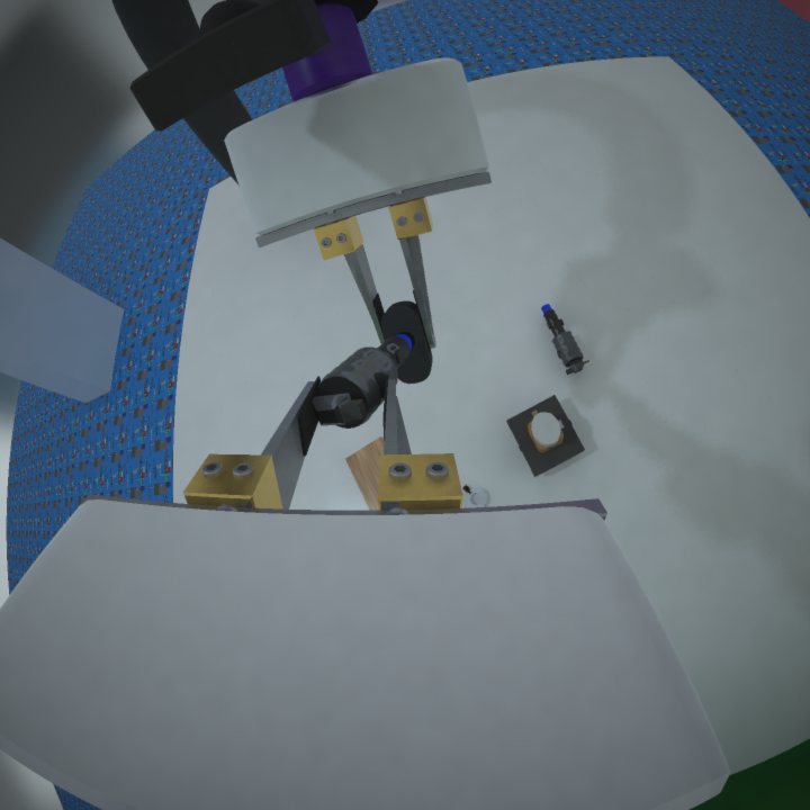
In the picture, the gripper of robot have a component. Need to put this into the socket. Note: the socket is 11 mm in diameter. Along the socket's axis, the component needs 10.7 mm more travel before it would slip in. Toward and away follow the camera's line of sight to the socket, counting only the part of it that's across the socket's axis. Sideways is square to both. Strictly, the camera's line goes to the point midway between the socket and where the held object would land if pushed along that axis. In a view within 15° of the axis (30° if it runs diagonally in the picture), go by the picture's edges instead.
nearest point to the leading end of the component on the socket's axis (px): (402, 347)
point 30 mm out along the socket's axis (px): (397, 360)
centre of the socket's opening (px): (404, 341)
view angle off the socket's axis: 19°

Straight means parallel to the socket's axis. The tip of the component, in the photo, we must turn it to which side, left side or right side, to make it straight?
left

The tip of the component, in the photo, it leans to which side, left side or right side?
right

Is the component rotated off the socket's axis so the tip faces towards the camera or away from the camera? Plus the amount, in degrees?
6° towards

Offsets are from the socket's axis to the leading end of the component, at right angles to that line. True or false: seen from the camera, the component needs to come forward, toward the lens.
False

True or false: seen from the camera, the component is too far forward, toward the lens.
True
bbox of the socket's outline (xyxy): [394, 331, 415, 351]
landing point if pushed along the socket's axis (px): (405, 337)
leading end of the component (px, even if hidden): (402, 343)
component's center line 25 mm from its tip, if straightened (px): (395, 360)
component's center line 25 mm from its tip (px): (384, 361)
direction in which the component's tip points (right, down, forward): [0.32, -0.44, 0.84]
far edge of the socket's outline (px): (401, 350)
